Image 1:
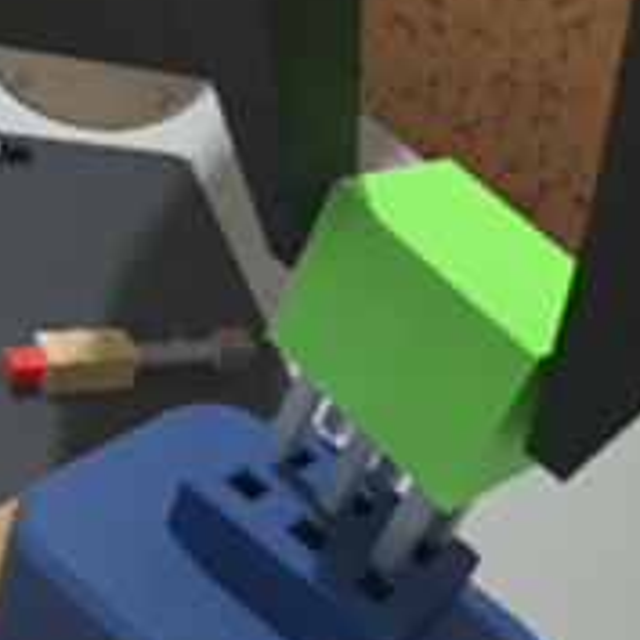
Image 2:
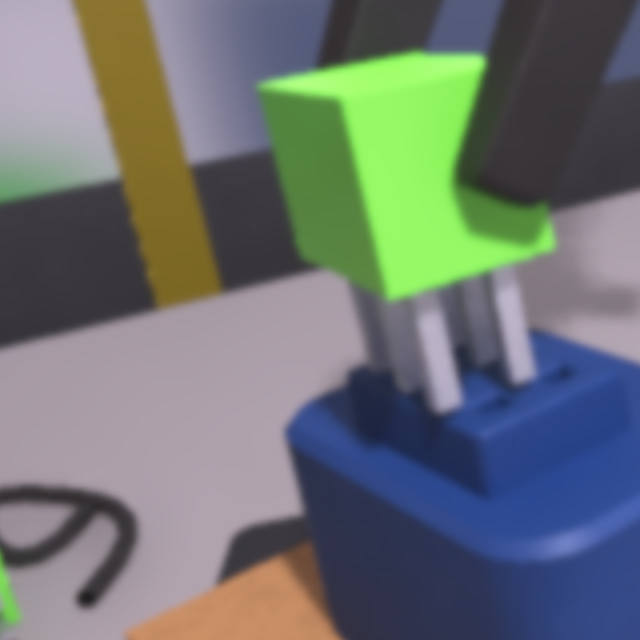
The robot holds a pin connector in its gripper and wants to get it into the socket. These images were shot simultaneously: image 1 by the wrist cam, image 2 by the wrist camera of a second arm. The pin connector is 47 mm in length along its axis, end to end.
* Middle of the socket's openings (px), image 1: [335, 515]
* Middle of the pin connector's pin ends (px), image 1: [358, 491]
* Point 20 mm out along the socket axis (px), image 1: [380, 414]
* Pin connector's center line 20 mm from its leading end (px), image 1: [410, 395]
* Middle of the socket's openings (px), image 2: [480, 369]
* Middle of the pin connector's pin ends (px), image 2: [449, 372]
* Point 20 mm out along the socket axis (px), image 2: [458, 250]
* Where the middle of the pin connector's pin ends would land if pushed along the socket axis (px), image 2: [451, 382]
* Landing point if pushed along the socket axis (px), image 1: [355, 499]

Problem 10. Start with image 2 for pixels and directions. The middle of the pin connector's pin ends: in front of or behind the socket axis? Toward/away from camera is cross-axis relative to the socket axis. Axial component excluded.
In front

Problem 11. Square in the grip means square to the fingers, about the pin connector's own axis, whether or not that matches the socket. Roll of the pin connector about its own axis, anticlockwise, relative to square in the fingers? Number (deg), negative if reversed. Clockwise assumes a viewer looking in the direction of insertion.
-8.3

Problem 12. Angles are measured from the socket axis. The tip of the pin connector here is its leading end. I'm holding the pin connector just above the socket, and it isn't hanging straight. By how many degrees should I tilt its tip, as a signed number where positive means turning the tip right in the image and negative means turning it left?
-1.7°

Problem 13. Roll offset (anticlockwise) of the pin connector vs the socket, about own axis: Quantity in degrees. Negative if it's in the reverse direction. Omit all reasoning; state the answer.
-8.3

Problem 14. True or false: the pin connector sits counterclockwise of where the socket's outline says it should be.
False.

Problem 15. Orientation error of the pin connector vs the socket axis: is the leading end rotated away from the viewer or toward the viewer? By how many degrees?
2.4 deg toward

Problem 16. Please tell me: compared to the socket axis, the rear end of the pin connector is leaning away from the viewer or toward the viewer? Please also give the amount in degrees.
2.4 deg away

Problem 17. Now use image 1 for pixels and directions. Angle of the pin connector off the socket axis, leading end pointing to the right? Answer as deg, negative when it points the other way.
-2.9
